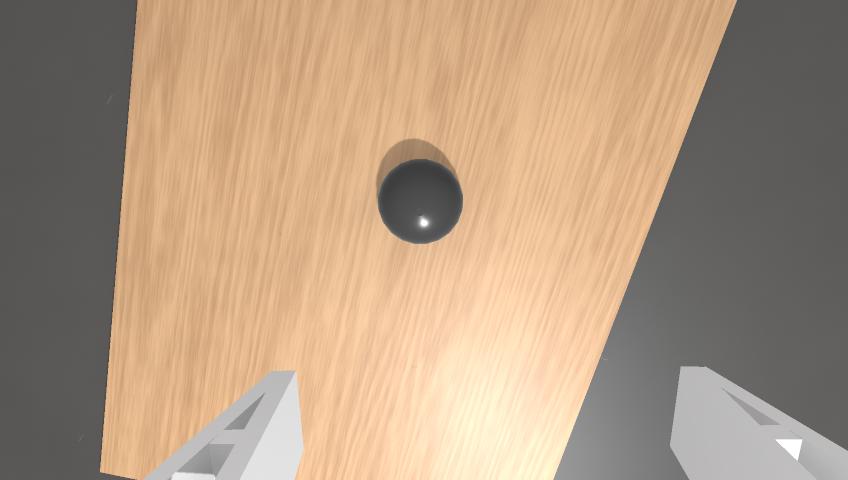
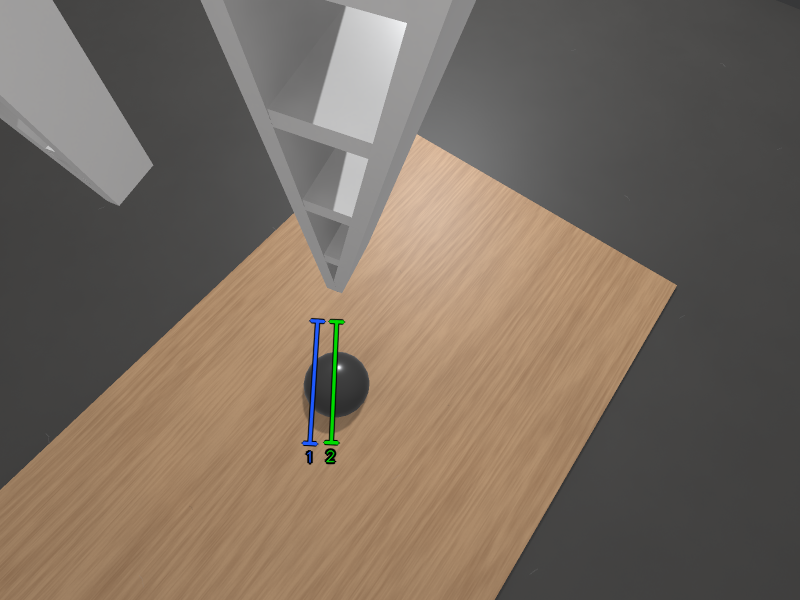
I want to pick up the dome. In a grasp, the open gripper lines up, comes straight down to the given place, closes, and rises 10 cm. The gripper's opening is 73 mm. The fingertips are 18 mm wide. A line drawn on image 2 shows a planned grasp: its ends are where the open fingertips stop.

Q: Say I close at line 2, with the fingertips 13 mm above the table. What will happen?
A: It slips out of the fingers as they lift.
